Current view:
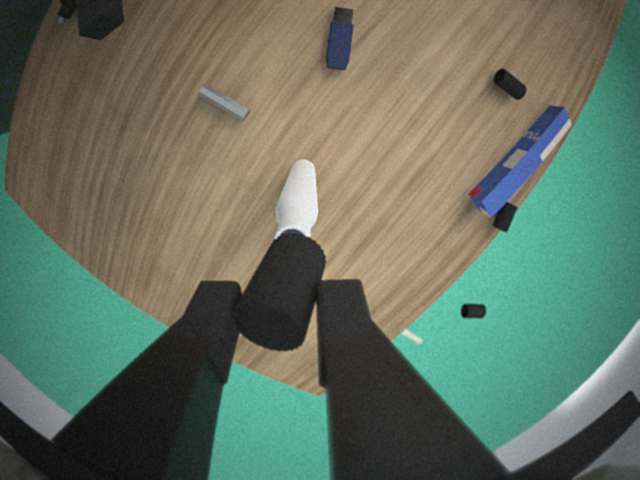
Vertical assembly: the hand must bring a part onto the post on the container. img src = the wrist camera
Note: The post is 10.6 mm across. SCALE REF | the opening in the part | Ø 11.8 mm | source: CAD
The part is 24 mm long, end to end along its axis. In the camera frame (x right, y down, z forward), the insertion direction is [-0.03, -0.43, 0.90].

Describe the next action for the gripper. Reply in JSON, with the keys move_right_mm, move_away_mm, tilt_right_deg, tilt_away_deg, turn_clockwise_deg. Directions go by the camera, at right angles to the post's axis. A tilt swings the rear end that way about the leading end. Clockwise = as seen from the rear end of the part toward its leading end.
{"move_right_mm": -1.9, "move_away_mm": 0.5, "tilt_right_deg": 11, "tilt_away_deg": -10, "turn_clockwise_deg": 0}
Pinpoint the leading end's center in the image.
(297, 257)
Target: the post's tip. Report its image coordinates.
(292, 242)
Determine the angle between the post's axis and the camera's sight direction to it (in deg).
26
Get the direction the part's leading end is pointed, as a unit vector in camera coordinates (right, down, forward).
[0.19, -0.54, 0.82]
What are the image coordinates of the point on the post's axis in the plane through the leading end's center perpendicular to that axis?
(289, 258)
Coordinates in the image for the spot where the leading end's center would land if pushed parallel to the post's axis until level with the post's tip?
(298, 241)
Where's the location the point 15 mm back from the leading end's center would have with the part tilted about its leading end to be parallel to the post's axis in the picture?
(294, 291)
